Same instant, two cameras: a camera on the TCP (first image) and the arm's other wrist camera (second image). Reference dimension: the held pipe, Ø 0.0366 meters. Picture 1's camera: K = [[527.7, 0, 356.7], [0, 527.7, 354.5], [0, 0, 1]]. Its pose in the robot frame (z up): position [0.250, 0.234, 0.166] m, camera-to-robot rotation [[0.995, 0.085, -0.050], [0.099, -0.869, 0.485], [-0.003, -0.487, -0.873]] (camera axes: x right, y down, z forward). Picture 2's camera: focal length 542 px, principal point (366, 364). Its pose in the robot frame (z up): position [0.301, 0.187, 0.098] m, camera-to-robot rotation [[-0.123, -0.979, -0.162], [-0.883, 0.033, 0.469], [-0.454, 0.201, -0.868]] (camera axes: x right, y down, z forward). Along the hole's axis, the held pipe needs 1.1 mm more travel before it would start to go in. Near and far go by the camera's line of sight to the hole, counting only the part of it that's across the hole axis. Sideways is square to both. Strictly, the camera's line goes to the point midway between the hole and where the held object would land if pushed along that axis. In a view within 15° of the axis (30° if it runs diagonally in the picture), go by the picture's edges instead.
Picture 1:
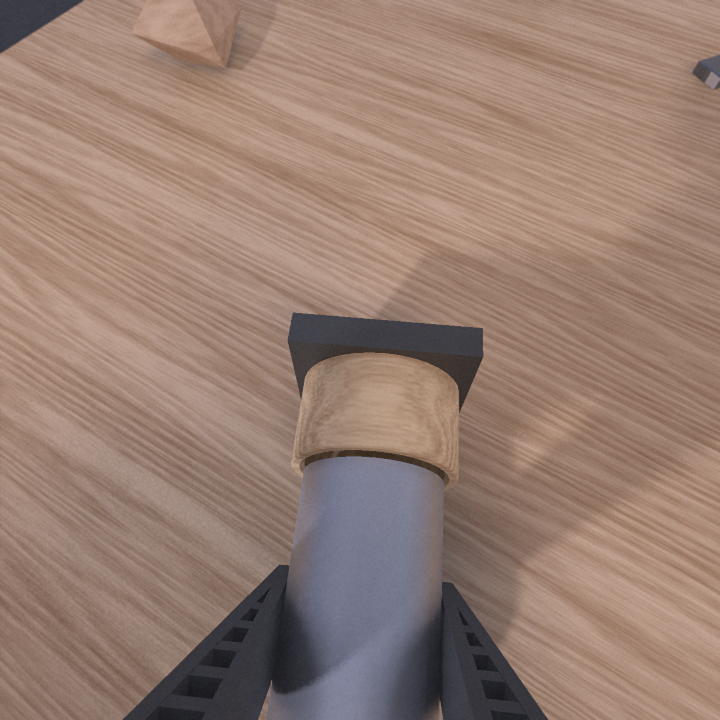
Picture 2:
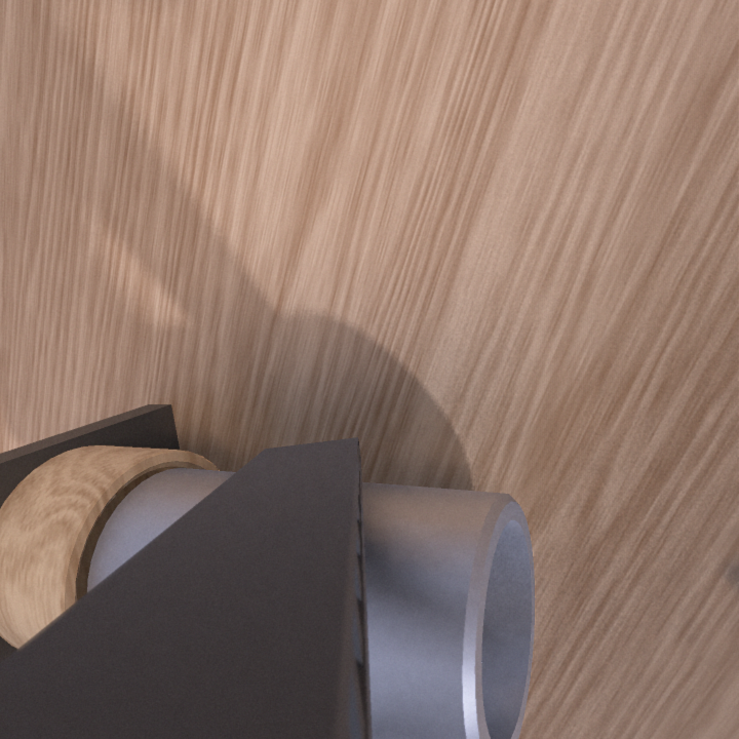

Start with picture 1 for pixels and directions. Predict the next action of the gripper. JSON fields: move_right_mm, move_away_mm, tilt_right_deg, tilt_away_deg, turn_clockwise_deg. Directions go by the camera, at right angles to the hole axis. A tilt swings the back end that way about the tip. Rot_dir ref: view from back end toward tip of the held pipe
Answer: {"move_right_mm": 0.0, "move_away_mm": -0.1, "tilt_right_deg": 0, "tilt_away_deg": 0, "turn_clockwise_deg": 0}
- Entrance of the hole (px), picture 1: (373, 475)
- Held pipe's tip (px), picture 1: (373, 479)
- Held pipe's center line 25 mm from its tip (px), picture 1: (364, 582)
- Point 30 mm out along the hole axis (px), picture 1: (362, 600)
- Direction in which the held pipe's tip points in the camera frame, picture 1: [0.10, -0.87, 0.49]
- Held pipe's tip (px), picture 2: (172, 561)
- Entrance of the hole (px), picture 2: (167, 560)
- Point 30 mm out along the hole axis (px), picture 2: (291, 584)
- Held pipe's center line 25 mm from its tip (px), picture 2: (273, 580)
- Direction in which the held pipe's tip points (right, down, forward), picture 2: [-0.88, 0.03, 0.47]
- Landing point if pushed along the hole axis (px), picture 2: (168, 560)
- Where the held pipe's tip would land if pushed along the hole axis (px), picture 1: (373, 475)
